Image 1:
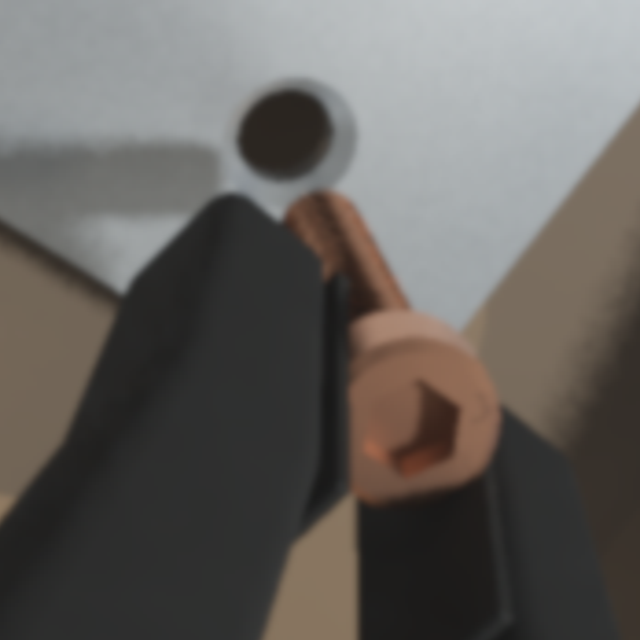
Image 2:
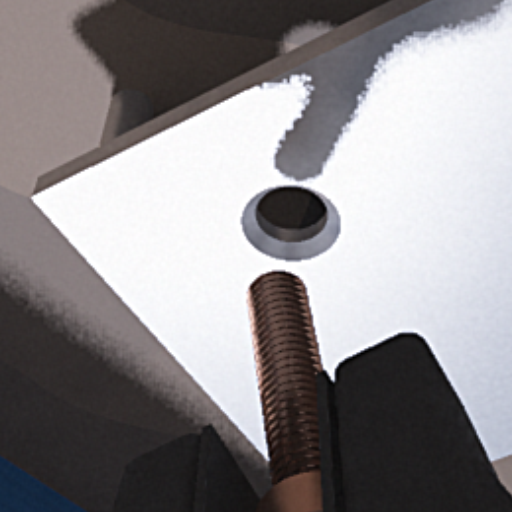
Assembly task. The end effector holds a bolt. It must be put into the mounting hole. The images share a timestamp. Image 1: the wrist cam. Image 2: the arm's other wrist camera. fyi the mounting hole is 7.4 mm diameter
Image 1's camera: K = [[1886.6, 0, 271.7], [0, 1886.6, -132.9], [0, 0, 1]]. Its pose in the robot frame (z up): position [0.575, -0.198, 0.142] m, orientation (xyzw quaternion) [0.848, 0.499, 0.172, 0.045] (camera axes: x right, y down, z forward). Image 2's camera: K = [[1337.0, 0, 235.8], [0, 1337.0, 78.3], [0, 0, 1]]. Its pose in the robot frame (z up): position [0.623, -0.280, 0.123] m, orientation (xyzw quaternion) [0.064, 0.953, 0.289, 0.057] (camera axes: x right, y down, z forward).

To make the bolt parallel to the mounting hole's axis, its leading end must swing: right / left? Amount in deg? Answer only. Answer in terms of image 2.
8.8° right

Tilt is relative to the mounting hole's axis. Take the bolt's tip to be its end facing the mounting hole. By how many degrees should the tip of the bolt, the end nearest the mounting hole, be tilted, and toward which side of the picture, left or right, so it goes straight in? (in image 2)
8.8° to the right

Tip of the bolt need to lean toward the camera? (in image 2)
Yes

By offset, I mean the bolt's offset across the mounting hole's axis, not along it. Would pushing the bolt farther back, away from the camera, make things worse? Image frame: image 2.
No

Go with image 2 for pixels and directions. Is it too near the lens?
Yes

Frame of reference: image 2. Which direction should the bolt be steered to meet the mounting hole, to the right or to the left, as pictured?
It should be steered to the right.

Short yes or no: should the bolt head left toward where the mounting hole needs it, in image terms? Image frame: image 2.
No
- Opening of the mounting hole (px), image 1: (290, 143)
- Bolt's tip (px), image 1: (320, 230)
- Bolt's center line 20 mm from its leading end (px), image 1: (373, 345)
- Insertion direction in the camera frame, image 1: [-0.25, -0.25, 0.94]
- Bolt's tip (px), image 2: (276, 293)
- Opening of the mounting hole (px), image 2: (290, 223)
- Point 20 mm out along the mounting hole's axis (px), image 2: (282, 369)
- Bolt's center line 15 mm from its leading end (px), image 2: (295, 406)
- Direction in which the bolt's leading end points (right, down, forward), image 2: [-0.08, -0.49, 0.87]
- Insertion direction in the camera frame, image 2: [0.07, -0.56, 0.83]
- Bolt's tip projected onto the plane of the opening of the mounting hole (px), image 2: (281, 212)
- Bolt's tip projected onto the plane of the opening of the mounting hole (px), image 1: (277, 161)
